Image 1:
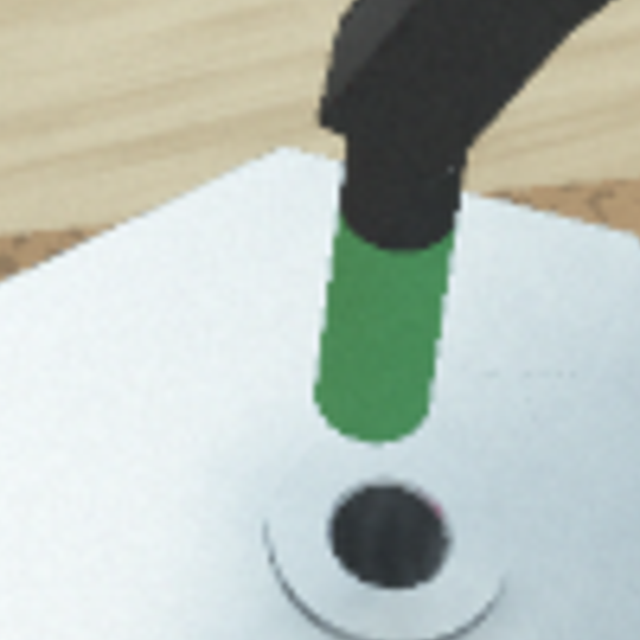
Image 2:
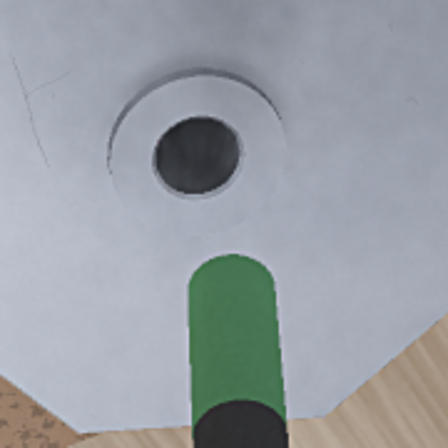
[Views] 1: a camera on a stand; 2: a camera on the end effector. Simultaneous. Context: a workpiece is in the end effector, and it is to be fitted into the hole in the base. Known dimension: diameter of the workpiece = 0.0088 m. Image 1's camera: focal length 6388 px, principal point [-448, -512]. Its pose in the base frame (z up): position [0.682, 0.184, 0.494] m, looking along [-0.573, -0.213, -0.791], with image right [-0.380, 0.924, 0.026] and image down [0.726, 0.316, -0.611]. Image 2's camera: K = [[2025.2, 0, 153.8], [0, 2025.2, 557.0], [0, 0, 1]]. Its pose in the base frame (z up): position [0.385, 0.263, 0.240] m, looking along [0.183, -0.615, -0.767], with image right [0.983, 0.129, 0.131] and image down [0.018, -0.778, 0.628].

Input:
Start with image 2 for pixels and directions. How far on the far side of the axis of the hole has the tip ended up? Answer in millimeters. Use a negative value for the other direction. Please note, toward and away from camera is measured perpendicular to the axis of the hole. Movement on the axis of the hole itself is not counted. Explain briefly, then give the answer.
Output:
Image 2: tip at [231, 284], hole at [198, 158]
Image 1: tip at [370, 405], hole at [389, 533]
Let g be the gap along the axis, d the offset away from image 2's camera, and s the offset to the right in image 2
s ≈ -0.6 mm
In image 2 it looks 12.9 mm out along the axis: 0.49 g + 0.87 d = 12.9
In image 1 it looks 9.0 mm out along the axis: 0.5 g - 0.28 d - 0.82 s = 9.0
Solving: g = 19.2 mm, d = 4.0 mm
Answer: +4.0
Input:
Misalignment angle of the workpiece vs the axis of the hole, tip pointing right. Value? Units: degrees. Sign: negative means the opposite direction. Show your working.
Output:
Tip at [231, 284]
20 mm back along its center line: [238, 409]
If it were straight, that would be at [265, 397]
The difference has a component of 29.3 px left
At about 10.74 px/mm, that's 29.3 / 10.74 = 2.7 mm
Its rear end leans asin(2.7 / 20) = 8° that way, so its tip points right
Answer: +8
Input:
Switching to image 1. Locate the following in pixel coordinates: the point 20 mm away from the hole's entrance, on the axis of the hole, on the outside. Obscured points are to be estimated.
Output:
[423, 407]
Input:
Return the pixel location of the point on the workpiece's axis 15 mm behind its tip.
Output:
[387, 282]
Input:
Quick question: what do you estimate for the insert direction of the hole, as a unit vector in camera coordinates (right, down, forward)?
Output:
[-0.03, 0.61, 0.79]
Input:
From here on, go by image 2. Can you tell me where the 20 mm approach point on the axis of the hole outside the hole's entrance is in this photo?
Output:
[228, 254]
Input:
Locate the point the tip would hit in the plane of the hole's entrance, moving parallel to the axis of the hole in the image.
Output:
[202, 191]
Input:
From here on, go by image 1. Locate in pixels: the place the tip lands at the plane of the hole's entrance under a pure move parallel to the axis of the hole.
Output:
[339, 527]
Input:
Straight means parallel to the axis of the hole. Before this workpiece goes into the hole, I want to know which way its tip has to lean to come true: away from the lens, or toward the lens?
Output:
Away from the lens
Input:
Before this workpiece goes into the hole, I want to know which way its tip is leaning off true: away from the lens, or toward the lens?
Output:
Toward the lens
